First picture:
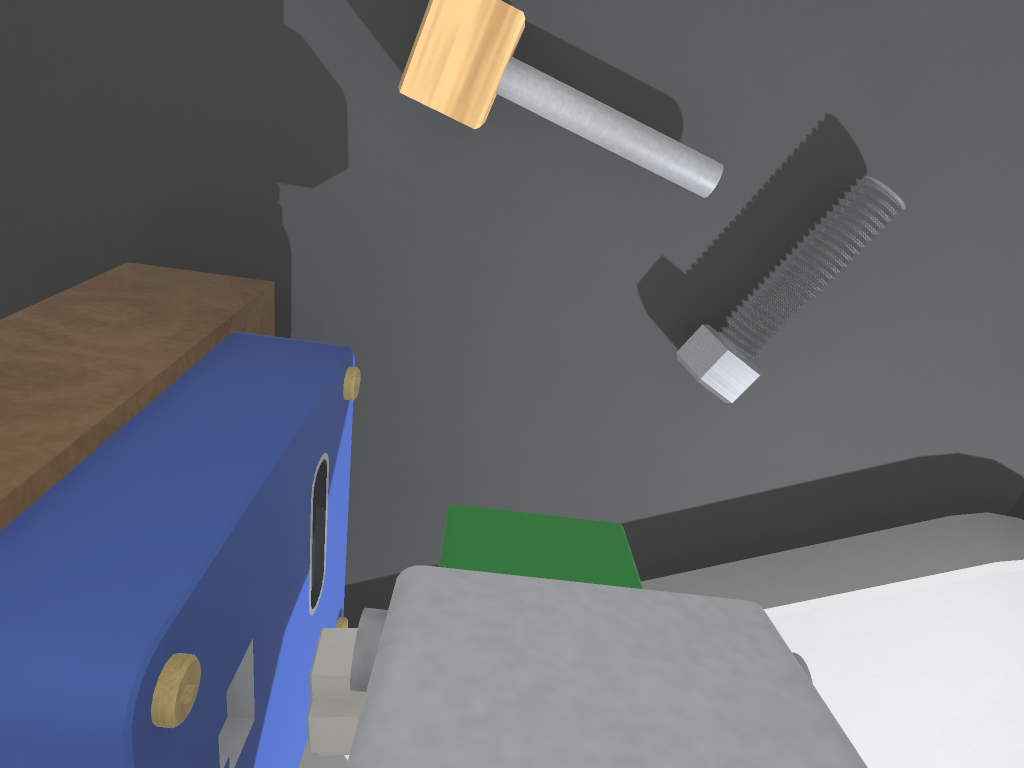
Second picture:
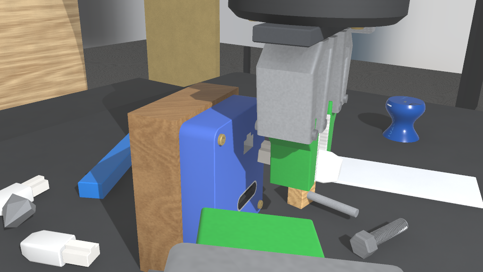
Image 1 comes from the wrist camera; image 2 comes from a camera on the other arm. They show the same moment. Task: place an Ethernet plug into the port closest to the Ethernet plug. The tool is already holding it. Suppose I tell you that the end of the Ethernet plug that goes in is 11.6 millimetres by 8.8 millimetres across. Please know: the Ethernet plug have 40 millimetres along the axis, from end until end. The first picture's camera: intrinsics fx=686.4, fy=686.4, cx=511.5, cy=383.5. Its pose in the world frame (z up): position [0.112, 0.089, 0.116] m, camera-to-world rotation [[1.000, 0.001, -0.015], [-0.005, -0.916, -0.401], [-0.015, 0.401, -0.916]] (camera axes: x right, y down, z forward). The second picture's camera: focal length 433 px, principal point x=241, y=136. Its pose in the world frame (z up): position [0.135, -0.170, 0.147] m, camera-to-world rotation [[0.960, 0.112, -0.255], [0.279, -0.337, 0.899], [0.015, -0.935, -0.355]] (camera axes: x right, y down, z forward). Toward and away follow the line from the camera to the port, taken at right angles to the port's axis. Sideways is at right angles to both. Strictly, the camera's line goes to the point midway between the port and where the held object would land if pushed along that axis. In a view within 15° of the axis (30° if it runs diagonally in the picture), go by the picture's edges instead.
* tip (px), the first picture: x=317, y=691
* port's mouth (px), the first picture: x=241, y=707
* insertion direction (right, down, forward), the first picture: [-0.99, -0.13, -0.04]
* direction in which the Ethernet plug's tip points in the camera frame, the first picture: [-1.00, -0.04, -0.09]
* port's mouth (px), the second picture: x=248, y=144
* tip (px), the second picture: x=261, y=151
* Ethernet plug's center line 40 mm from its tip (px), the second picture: x=339, y=170
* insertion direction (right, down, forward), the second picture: [-0.91, -0.16, 0.38]
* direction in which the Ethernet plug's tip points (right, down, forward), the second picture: [-0.93, -0.22, 0.29]
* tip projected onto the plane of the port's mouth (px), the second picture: x=248, y=149
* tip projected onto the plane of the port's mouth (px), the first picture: x=251, y=683
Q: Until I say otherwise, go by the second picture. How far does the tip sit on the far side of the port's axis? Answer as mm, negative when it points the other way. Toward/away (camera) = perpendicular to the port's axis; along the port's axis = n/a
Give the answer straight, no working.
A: 1.3
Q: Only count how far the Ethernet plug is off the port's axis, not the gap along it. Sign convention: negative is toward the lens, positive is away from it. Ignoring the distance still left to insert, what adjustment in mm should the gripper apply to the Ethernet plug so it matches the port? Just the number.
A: -1.3
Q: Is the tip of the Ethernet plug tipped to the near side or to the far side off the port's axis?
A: near side
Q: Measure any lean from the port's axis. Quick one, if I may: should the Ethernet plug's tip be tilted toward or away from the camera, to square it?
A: Away
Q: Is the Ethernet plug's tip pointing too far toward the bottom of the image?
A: No
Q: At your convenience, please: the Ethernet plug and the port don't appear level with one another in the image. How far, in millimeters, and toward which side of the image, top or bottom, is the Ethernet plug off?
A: Toward the bottom, 2.5 mm
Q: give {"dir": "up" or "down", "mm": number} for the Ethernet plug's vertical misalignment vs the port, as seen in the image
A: {"dir": "down", "mm": 2.5}
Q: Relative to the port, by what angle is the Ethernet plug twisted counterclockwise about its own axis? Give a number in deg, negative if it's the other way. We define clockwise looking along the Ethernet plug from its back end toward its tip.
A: 0
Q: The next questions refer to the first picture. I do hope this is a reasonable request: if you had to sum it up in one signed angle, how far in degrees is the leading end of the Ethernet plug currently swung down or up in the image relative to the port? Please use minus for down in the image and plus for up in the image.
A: -6°
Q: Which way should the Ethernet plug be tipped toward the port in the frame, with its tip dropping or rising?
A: rising
